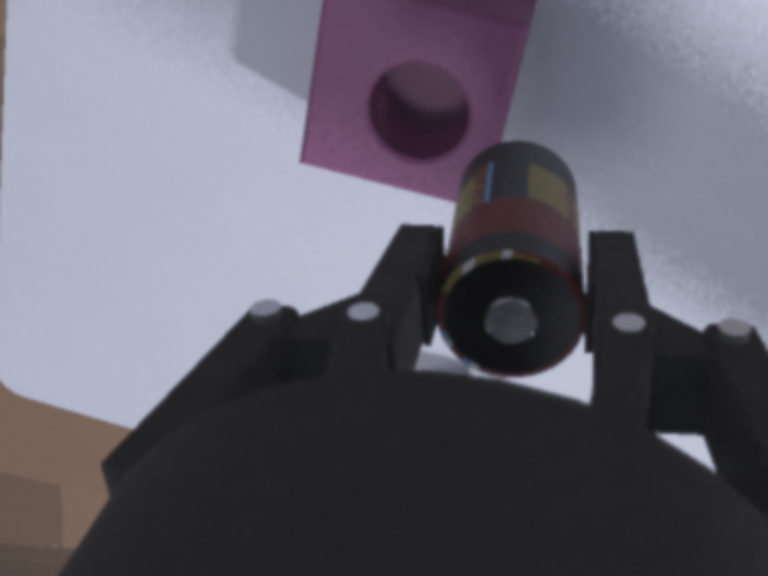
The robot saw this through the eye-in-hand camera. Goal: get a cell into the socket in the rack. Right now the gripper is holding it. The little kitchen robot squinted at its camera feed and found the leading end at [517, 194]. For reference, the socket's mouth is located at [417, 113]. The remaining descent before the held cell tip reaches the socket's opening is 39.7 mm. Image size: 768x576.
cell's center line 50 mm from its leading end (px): [511, 318]
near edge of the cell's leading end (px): [538, 143]
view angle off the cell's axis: 25 degrees
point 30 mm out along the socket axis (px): [394, 158]
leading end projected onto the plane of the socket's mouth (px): [530, 129]
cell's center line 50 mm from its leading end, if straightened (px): [492, 318]
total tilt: 4 degrees
